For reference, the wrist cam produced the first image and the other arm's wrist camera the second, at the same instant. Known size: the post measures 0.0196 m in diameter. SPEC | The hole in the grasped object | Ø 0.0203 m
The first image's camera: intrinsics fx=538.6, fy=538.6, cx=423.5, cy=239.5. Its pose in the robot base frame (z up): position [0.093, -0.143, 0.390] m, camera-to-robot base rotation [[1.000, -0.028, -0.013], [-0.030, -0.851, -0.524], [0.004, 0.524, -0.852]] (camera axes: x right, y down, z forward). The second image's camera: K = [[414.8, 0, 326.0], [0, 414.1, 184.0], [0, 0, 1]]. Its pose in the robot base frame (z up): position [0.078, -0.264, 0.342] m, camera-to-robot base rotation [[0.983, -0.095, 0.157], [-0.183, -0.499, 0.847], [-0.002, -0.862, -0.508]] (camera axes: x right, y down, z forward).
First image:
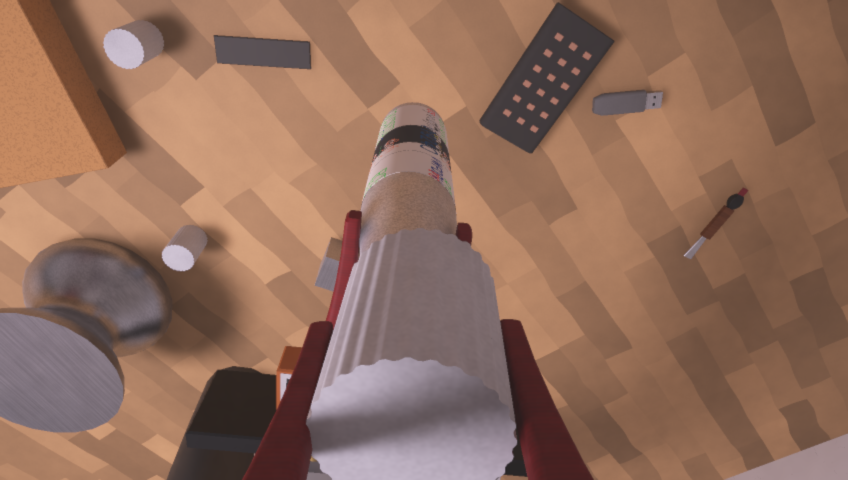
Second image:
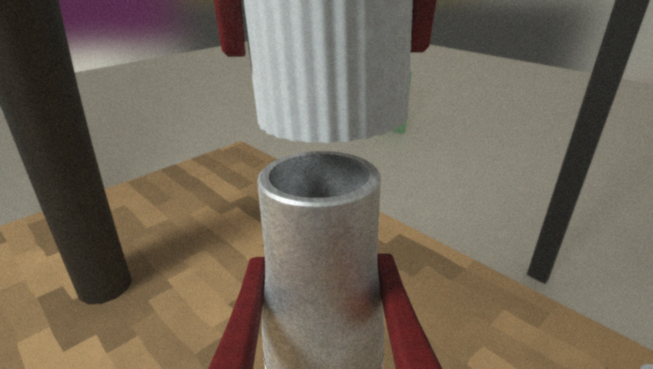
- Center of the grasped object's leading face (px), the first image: [421, 293]
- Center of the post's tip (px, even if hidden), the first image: [403, 305]
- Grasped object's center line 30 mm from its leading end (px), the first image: [411, 428]
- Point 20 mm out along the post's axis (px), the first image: [398, 379]
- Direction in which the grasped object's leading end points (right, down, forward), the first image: [0.04, -0.46, 0.89]
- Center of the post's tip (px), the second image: [319, 173]
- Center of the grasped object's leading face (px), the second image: [332, 116]
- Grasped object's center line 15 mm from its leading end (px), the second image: [328, 21]
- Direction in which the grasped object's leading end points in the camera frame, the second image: [0.05, 0.89, 0.45]
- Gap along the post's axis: 7.0 mm
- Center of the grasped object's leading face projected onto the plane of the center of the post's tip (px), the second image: [333, 154]
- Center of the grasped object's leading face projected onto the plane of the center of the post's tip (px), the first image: [421, 271]
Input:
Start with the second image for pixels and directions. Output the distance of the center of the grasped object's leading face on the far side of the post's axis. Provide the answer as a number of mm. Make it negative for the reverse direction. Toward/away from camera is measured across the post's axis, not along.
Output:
7.8
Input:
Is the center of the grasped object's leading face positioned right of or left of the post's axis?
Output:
Right
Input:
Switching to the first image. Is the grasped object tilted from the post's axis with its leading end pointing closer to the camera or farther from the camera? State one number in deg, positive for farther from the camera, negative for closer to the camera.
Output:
0.7
